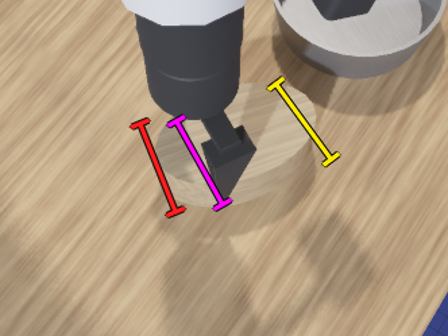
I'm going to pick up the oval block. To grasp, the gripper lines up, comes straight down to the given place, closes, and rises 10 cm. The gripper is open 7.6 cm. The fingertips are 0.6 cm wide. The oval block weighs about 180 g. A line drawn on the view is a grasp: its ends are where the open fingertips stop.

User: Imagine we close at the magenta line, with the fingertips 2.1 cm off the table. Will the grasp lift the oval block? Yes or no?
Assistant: Yes
